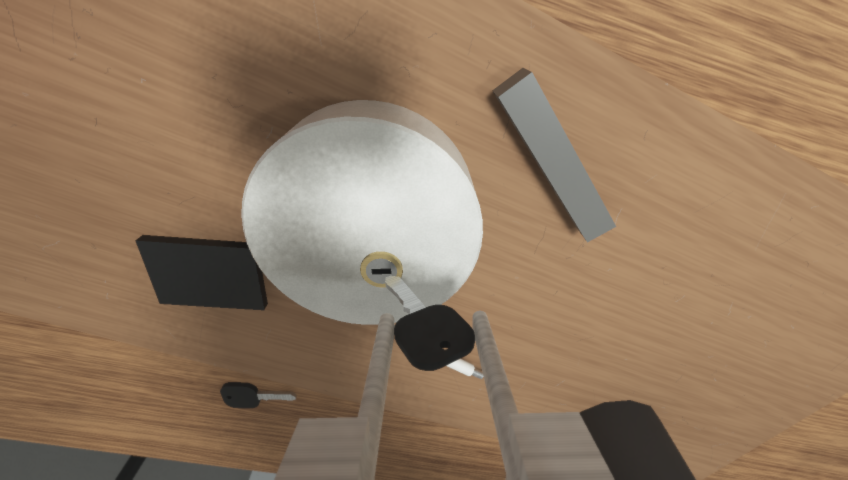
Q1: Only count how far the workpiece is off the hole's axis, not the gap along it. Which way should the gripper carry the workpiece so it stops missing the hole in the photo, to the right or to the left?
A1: It should carry it to the left.

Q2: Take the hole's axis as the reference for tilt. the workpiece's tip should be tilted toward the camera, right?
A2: yes

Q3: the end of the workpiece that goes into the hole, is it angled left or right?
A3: left

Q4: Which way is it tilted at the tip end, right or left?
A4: left
